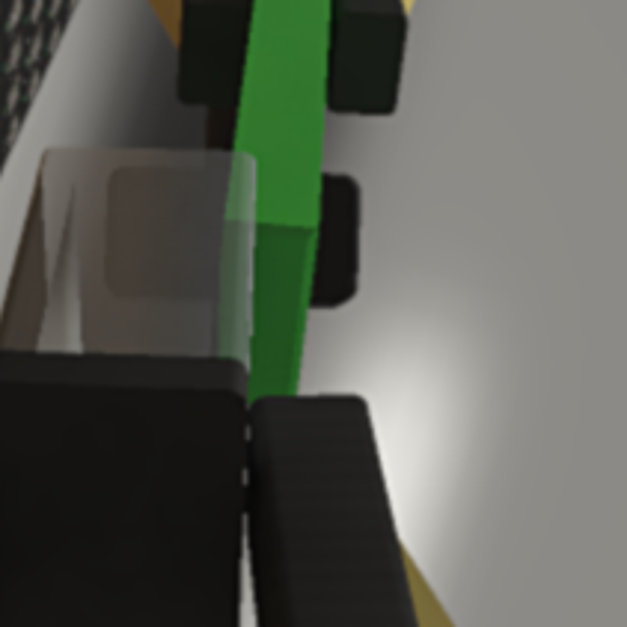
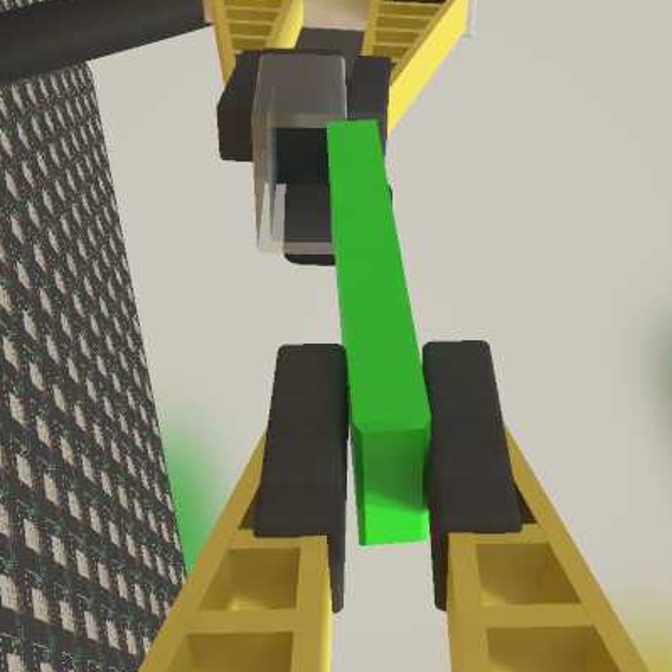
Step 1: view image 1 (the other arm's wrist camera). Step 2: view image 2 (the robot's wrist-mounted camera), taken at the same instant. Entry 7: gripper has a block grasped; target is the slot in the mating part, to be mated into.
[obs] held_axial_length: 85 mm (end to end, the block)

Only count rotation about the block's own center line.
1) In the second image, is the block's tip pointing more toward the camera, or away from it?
Away

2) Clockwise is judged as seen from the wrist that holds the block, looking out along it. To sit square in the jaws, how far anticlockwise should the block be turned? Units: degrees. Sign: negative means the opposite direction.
0

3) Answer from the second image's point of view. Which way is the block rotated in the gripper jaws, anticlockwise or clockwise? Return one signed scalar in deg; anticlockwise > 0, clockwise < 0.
0

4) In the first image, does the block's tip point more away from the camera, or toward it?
Toward
